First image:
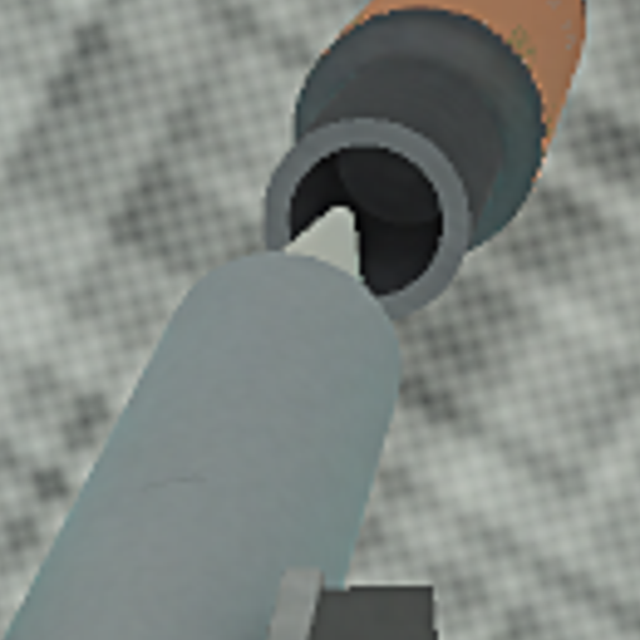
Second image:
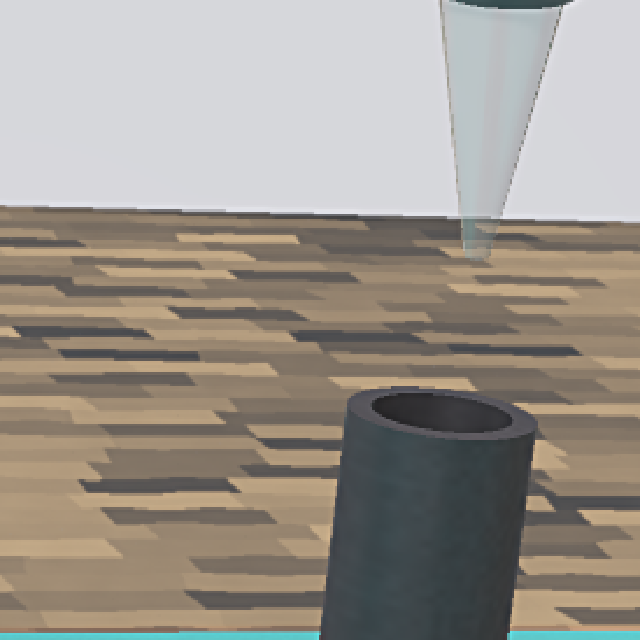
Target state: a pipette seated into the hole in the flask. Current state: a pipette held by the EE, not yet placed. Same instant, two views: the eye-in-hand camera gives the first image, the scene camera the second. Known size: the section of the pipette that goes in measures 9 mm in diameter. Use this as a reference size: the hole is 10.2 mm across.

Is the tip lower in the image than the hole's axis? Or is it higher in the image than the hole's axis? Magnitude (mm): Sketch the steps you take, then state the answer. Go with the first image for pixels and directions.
Tip at (339, 221), hole at (365, 221)
Gap along the axis ≈ 11.1 mm
Pushed straight in, it lands at (367, 179)
Its miss has a component of 42.2 px toward the top of the picture
Scale that way ≈ 14.97 px/mm
Offset = 42.2 / 14.97 = 2.8 mm
Answer: higher, 2.8 mm
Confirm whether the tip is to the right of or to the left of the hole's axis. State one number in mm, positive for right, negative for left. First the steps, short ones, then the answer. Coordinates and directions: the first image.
Tip at (339, 221), hole at (365, 221)
Gap along the axis ≈ 11.1 mm
Pushed straight in, it lands at (367, 179)
Its miss has a component of 1.8 px right
Scale that way ≈ 15.16 px/mm
Offset = 1.8 / 15.16 = 0.1 mm
Answer: 0.1
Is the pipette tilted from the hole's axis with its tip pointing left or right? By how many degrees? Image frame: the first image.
left, 1°
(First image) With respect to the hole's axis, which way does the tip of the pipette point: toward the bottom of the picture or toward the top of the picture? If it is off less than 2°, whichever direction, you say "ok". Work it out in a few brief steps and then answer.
Tip at (339, 221)
30 mm back along its center line: (250, 444)
If it were straight, that would be at (241, 370)
The difference has a component of 74.7 px toward the bottom of the picture
At about 19.76 px/mm, that's 74.7 / 19.76 = 3.8 mm
Its rear end leans asin(3.8 / 30) = 7° that way, so its tip points toward the top of the picture
Answer: up
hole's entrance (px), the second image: (441, 412)
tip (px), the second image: (476, 255)
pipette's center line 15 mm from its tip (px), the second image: (495, 53)
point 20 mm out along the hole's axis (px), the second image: (476, 139)
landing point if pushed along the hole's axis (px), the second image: (457, 405)
